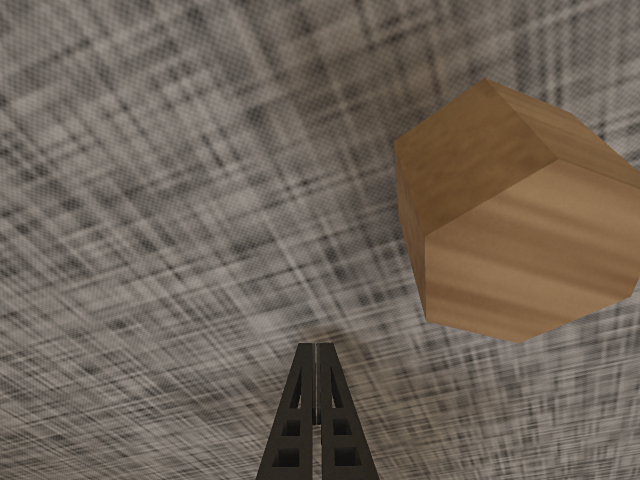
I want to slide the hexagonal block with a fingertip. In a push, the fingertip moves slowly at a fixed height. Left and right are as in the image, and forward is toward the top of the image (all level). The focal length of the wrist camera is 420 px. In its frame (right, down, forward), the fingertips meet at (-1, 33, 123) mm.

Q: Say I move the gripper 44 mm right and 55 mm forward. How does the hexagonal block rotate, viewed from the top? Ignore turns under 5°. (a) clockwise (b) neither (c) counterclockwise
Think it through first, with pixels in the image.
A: The push goes from (315, 352) to (524, 192).
In the image, it goes mostly right.
The center of mass is at (501, 212). Projected to the push's height, it's at (490, 193).
The push's line passes below the center of mass.
Pushing right, below the center of mass, turns it counterclockwise.
Answer: c

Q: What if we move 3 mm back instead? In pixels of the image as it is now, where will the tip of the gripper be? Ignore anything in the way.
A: (316, 358)
